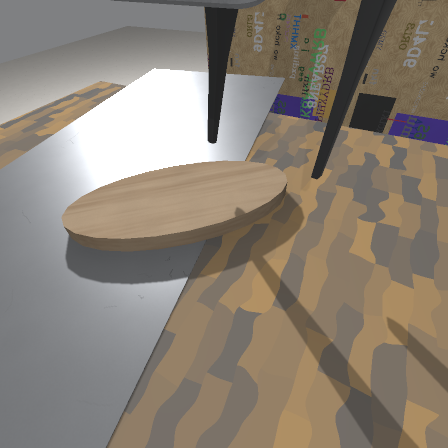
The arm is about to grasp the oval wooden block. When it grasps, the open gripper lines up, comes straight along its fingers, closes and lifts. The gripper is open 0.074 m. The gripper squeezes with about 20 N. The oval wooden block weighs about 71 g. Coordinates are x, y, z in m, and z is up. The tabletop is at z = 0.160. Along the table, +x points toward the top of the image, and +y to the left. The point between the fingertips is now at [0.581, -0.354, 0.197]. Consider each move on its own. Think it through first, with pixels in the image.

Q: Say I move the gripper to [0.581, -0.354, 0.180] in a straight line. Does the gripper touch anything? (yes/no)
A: Path of the gripper's tip: [259, 158] to [257, 179]
Height above the table: 0.037 m to 0.020 m
Nothing is in the way.
Answer: no

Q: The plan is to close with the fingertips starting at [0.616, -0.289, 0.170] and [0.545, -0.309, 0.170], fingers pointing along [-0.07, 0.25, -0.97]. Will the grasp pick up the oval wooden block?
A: Open fingertips: [176, 165] and [193, 227]
Their height above the table: 0.010 m
Way in: a finger hits the oval wooden block at [197, 223].
Answer: No.
